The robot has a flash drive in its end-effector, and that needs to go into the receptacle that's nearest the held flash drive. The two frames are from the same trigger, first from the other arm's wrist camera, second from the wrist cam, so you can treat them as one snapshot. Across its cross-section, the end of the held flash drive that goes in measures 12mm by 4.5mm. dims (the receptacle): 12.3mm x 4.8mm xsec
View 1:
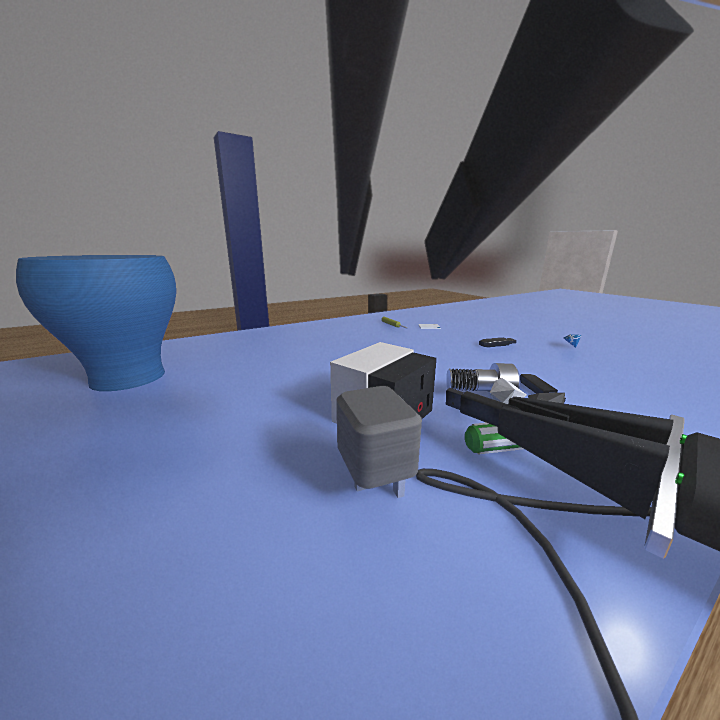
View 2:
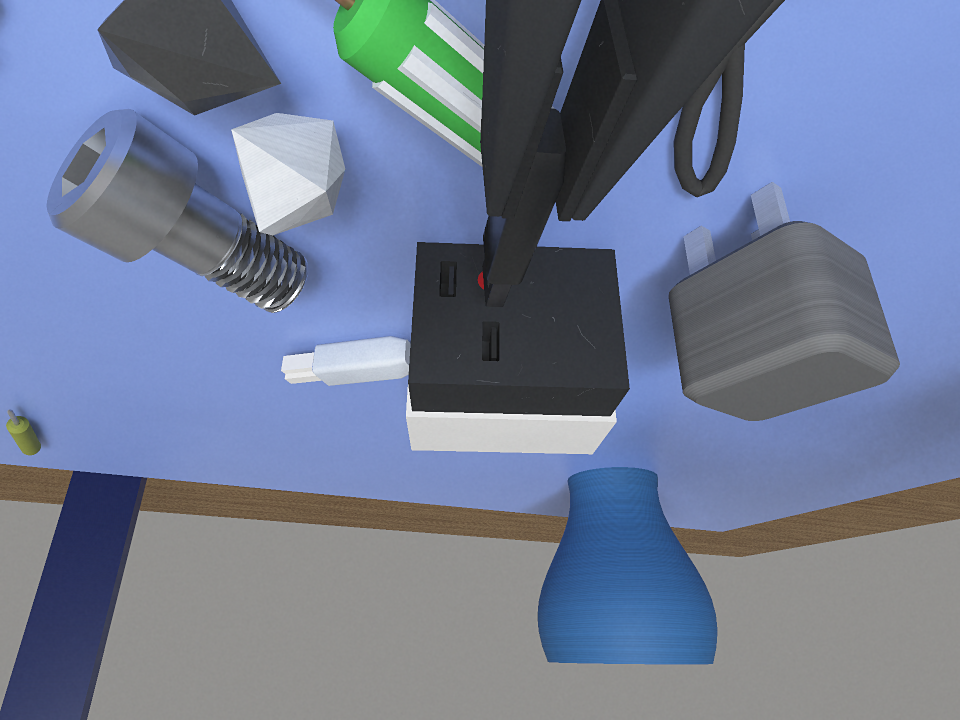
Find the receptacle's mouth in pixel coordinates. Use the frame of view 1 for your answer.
(421, 382)
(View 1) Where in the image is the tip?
(447, 396)
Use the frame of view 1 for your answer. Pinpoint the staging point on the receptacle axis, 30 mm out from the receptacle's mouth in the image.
(461, 394)
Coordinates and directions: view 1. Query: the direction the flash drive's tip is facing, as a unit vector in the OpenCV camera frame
[-0.72, -0.22, 0.66]
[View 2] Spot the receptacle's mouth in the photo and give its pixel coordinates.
(490, 341)
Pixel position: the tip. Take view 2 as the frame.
(492, 286)
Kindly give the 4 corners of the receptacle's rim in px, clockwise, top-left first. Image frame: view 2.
(482, 321), (499, 321), (499, 361), (482, 360)
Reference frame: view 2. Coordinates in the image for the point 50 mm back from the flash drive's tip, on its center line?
(544, 136)
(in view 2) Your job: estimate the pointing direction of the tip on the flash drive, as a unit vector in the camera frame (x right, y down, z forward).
[-0.16, 0.42, 0.89]
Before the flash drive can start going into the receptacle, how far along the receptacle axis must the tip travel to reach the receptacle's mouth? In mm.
20 mm
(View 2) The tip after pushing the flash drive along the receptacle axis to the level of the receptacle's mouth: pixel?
(487, 325)
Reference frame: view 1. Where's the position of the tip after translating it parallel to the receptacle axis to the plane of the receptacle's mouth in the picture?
(422, 388)
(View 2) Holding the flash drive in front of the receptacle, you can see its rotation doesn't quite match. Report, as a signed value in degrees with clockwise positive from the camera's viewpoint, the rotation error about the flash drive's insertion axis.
-5 degrees
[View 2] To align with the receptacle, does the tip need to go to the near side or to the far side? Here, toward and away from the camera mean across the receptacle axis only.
near side
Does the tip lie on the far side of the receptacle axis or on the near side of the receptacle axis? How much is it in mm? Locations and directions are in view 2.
far side, 5 mm
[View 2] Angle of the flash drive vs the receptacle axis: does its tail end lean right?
yes
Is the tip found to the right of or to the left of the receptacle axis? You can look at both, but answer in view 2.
left
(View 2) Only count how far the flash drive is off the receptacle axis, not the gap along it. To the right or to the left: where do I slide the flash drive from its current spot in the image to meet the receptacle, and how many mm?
To the right, 2 mm
